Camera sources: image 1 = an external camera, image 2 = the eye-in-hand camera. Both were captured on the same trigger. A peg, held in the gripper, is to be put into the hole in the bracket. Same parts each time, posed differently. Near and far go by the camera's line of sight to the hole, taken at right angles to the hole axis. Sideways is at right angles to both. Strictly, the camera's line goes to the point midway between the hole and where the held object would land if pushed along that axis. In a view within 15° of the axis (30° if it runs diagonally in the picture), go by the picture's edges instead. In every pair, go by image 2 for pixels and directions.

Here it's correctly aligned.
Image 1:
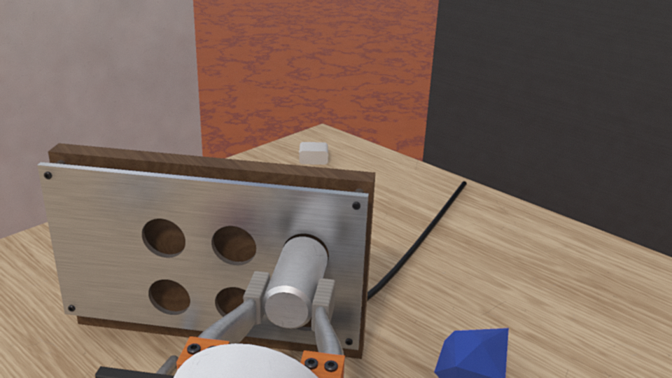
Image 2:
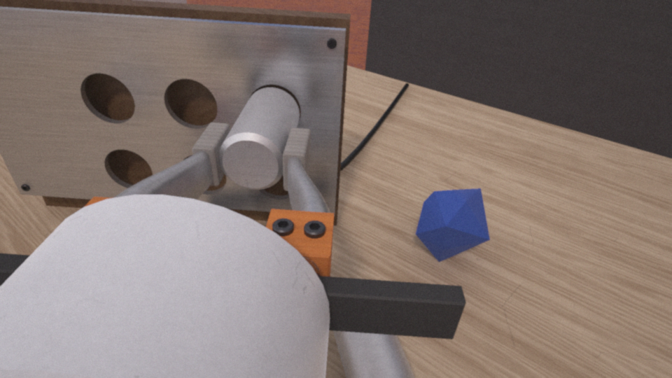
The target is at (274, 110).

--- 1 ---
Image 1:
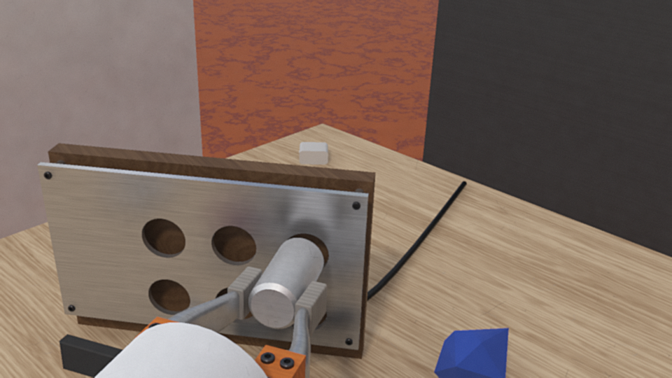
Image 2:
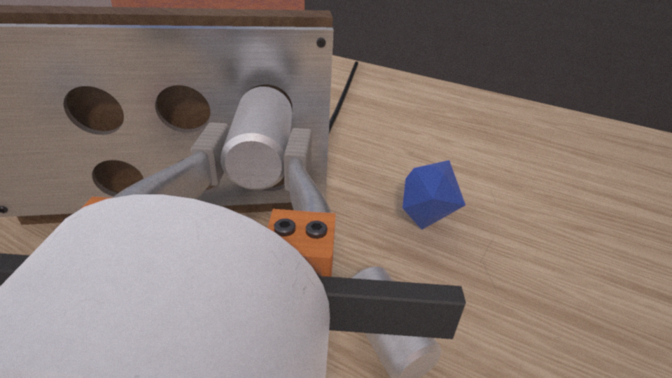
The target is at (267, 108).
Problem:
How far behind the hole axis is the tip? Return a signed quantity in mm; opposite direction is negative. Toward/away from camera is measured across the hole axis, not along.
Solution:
-4
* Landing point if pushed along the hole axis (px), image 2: (265, 101)

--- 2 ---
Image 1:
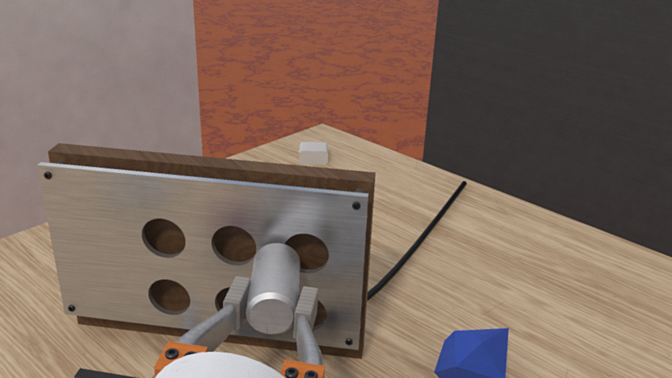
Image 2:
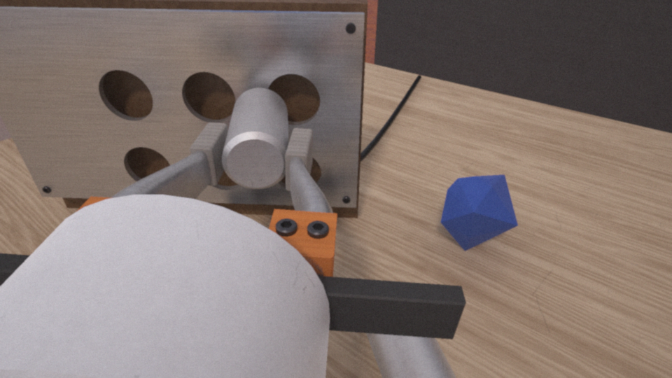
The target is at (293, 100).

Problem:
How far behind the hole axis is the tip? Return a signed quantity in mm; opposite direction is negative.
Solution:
+11
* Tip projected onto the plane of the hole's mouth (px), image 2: (261, 110)

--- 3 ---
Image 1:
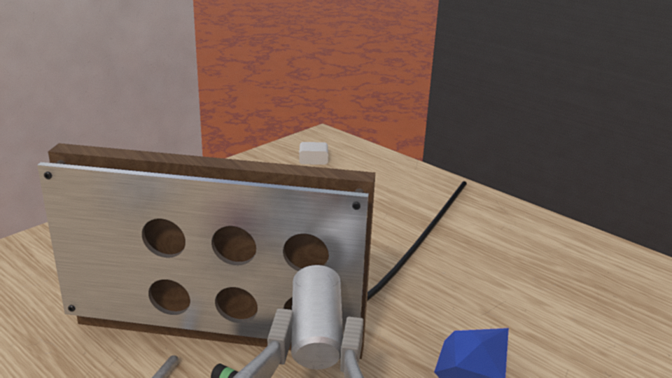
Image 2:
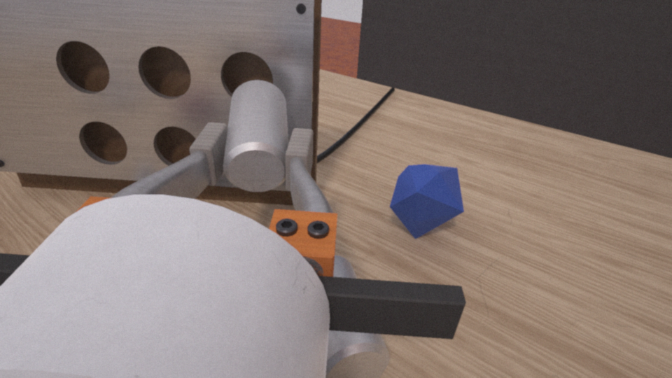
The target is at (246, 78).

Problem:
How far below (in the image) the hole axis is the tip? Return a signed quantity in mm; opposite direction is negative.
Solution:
+7
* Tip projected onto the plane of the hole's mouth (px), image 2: (264, 94)

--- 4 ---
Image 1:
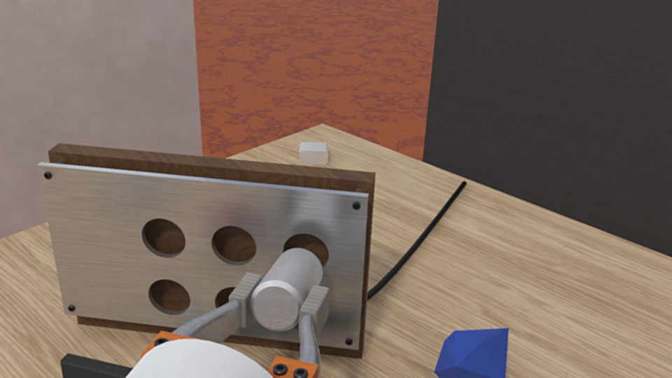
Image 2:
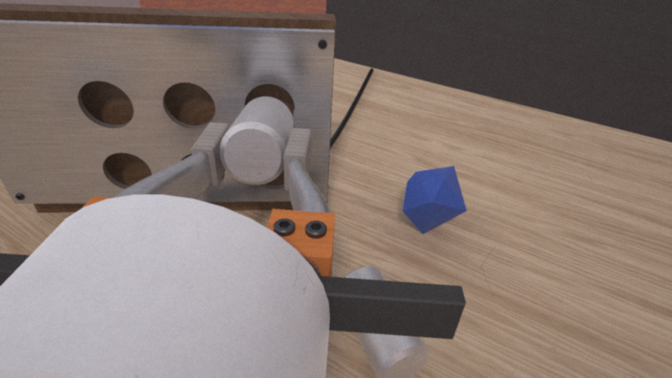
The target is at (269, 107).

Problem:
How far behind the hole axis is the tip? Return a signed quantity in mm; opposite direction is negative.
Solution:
0
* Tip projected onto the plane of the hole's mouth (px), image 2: (269, 107)

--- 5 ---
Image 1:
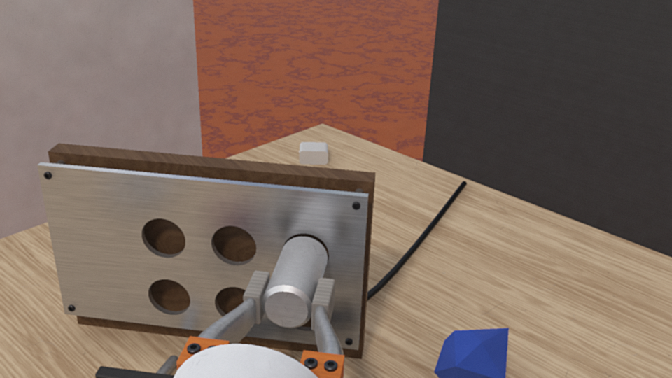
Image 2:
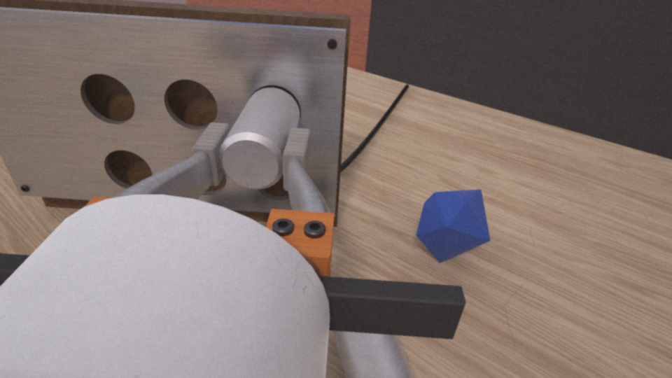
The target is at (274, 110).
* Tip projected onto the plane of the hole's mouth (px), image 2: (274, 110)
